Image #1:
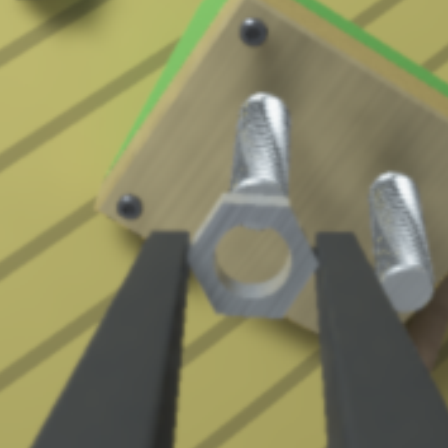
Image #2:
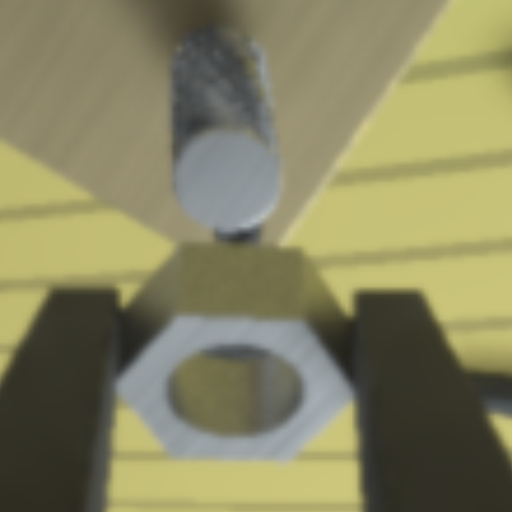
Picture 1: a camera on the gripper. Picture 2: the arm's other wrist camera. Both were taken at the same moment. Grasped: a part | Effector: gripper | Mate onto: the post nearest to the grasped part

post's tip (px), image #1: (257, 206)
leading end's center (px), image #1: (252, 248)
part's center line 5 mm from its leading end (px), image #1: (252, 255)
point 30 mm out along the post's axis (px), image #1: (249, 314)
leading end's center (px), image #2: (235, 314)
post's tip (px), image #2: (227, 180)
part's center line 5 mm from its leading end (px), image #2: (235, 359)
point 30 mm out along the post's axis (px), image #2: (240, 321)
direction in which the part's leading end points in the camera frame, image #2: [-0.01, -0.52, 0.85]
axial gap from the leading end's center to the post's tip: 1.9 cm
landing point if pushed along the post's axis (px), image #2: (228, 224)
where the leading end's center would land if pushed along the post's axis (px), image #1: (257, 183)

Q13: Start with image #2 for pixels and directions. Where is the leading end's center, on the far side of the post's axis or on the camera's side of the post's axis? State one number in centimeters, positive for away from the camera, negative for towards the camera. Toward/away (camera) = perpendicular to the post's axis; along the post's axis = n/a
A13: 0.4

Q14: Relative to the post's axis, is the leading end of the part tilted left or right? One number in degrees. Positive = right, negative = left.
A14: 4

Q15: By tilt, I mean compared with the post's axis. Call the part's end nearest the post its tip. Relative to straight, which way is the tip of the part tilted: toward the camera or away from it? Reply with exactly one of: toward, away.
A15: toward

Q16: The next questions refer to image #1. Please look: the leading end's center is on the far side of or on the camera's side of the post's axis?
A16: camera's side
